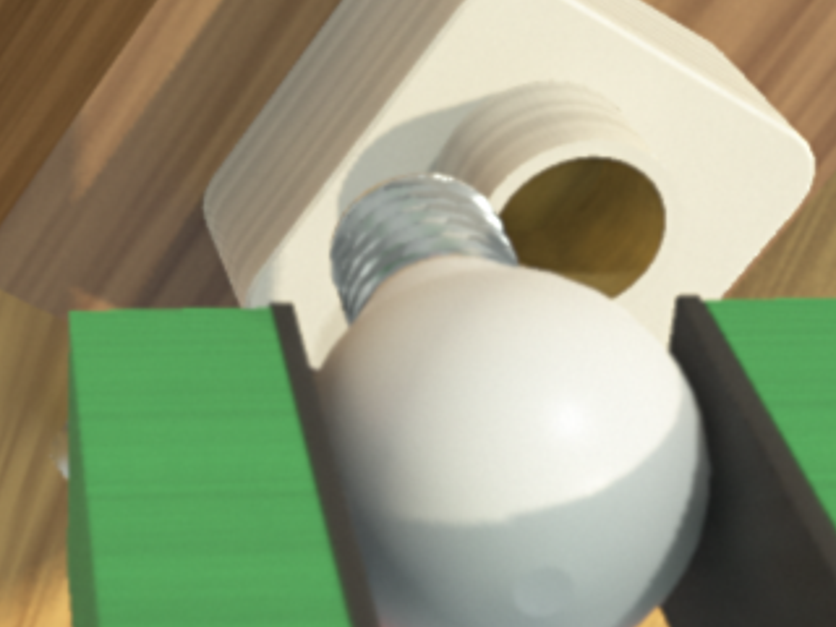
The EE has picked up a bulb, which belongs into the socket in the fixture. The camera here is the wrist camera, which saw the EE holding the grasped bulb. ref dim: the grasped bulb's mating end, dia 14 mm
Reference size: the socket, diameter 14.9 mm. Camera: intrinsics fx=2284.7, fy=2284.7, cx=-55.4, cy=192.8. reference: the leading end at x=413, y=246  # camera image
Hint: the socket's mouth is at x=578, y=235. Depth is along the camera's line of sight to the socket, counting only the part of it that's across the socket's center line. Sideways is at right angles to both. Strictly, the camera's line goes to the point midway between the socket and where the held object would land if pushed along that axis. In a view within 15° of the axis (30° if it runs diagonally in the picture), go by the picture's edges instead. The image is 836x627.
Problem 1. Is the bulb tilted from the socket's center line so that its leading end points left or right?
right

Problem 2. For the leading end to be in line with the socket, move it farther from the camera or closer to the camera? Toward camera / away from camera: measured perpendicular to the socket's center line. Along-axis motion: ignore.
farther

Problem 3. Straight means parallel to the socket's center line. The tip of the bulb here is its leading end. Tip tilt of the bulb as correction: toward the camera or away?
As correction, the tip should be tilted 3° toward the camera.
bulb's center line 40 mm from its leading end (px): x=529, y=553
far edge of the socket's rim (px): x=615, y=298
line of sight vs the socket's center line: 36°
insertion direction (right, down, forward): [-0.10, -0.47, 0.88]
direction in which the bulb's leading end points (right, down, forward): [0.00, -0.47, 0.88]
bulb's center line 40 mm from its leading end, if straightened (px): x=586, y=554
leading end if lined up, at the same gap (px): x=601, y=269
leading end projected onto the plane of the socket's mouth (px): x=394, y=212
